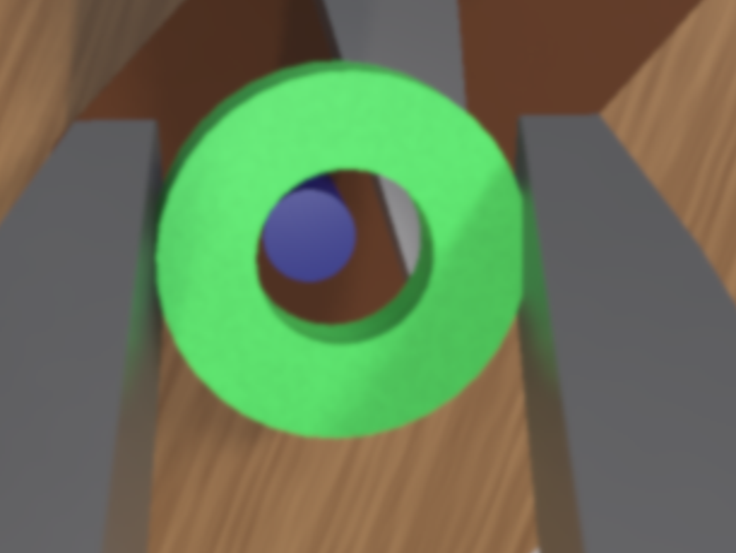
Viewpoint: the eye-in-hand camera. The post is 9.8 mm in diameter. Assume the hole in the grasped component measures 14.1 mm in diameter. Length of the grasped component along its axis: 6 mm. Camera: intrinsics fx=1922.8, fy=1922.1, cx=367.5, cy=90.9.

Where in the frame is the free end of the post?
(309, 235)
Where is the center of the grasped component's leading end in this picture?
(334, 240)
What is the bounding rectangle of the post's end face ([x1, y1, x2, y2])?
[263, 190, 354, 281]
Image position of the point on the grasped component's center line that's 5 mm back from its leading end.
(344, 255)
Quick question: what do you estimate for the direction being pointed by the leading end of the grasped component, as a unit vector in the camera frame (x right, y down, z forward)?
[-0.17, -0.15, 0.97]
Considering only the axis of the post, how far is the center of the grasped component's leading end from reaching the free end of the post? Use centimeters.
Hard to tell when looking along the axis: roughly 4.4 to 6.6 cm. A look from the side would settle it.
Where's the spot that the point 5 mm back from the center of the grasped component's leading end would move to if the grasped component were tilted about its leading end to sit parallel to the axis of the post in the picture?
(336, 247)
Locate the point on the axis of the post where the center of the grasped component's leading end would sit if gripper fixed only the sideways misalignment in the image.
(324, 300)
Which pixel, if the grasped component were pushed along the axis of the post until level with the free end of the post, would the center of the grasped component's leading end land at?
(316, 191)
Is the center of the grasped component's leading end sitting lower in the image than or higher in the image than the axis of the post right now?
higher
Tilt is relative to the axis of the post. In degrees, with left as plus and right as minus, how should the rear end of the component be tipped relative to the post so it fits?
+7°
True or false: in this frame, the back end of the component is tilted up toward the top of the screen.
False
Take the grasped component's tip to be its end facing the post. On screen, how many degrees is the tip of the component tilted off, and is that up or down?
8°, up
